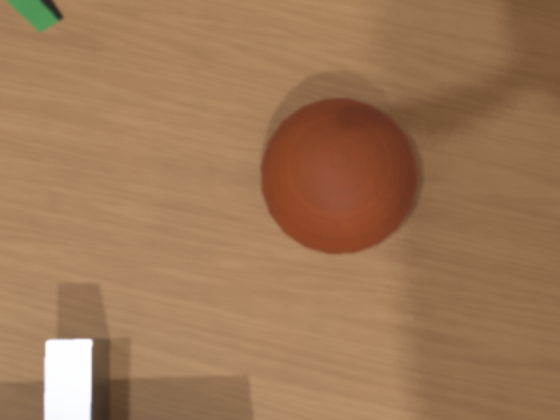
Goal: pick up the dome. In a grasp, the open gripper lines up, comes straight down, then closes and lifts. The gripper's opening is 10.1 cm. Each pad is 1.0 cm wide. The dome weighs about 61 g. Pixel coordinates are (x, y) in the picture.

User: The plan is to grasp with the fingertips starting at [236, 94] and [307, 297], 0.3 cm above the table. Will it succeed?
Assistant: No.
